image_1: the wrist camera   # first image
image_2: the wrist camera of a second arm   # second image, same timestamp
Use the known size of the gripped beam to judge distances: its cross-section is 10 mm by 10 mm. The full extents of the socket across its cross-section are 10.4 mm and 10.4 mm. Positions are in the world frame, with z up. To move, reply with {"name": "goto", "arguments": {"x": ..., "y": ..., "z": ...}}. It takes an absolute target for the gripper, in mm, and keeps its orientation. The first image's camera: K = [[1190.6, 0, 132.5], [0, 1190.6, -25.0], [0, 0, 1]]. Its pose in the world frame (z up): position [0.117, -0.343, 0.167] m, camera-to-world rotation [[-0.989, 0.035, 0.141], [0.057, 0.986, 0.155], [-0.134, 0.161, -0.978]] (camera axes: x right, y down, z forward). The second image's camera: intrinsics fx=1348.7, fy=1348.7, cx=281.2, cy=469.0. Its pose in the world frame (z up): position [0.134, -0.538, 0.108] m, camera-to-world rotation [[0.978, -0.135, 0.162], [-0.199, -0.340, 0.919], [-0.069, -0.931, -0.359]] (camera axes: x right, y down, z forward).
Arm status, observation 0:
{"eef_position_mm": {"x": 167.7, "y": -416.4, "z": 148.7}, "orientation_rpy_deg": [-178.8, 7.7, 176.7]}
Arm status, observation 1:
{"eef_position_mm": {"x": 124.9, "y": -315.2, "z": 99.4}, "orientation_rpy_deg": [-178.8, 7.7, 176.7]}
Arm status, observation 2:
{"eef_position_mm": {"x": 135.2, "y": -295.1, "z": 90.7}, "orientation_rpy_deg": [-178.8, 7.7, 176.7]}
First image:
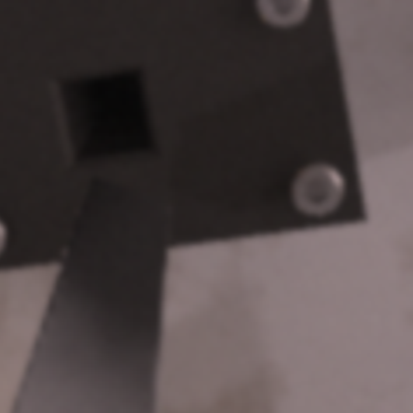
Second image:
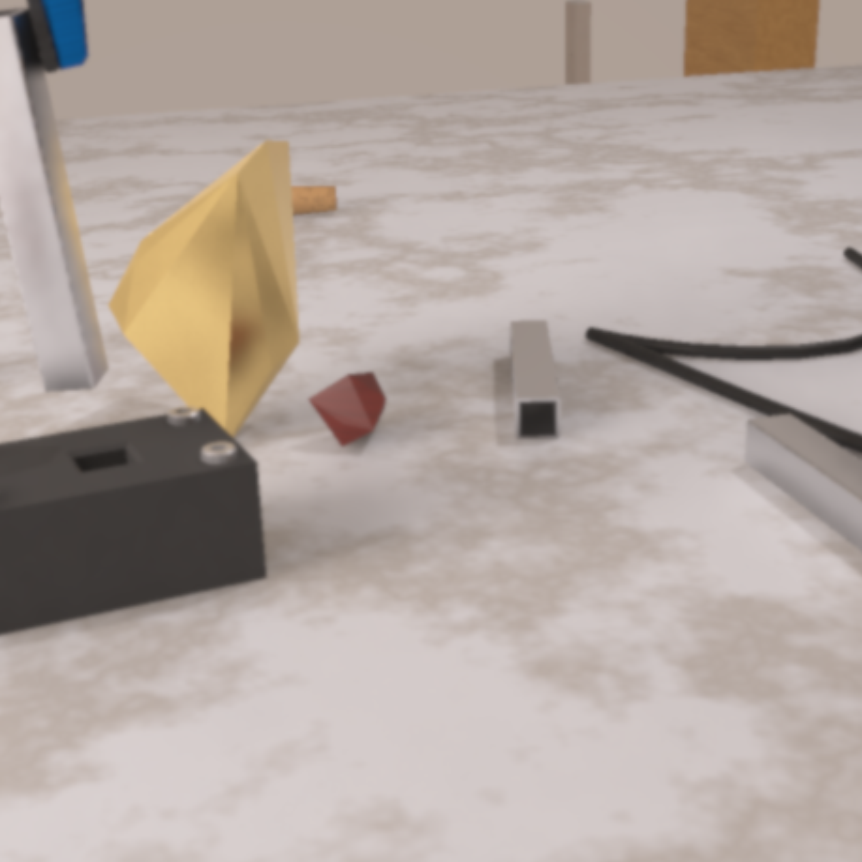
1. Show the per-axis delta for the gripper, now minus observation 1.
{"x": 10.3, "y": 20.1, "z": -8.7}

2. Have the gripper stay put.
{"name": "goto", "arguments": {"x": 135.2, "y": -295.1, "z": 90.7}}

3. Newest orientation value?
[-178.8, 7.7, 176.7]
